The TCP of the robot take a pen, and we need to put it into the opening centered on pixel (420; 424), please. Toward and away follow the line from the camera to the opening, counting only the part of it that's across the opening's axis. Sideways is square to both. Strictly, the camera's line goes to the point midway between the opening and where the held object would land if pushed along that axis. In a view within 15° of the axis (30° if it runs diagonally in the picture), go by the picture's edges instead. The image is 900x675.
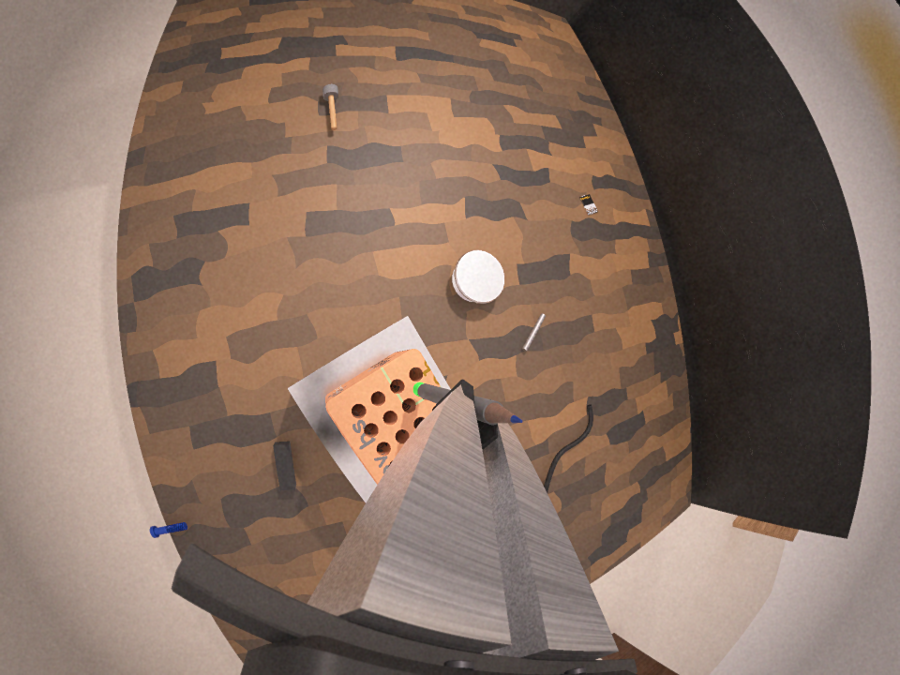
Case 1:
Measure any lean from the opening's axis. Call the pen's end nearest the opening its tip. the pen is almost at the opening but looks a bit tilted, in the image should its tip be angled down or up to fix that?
its tip should be angled down.
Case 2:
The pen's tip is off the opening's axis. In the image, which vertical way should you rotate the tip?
Down
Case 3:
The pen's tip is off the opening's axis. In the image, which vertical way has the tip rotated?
Up
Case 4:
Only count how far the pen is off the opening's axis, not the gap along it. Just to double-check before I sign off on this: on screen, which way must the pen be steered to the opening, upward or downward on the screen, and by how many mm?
Downward, 20.2 mm
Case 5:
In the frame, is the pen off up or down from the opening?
up
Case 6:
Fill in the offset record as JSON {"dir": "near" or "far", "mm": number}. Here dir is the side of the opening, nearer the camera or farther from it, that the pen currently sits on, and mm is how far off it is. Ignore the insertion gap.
{"dir": "near", "mm": 12.2}
